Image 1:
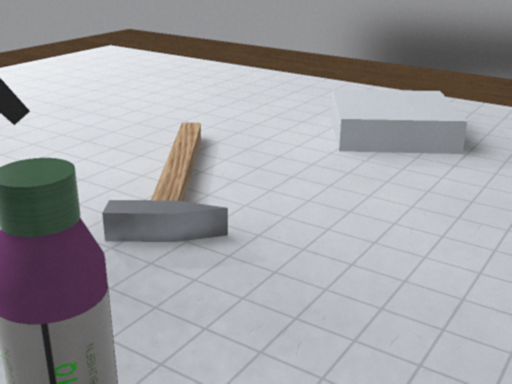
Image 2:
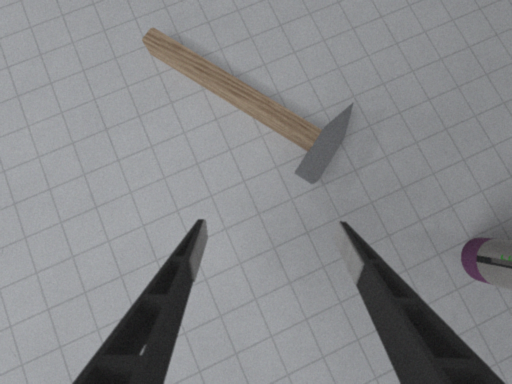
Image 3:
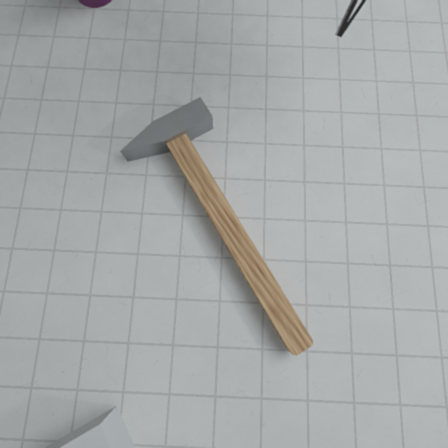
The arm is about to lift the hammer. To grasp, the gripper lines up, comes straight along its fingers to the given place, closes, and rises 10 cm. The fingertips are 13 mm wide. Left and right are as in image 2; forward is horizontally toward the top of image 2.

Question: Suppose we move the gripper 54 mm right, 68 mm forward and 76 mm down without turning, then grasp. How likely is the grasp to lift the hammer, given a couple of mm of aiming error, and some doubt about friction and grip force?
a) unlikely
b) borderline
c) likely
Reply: b
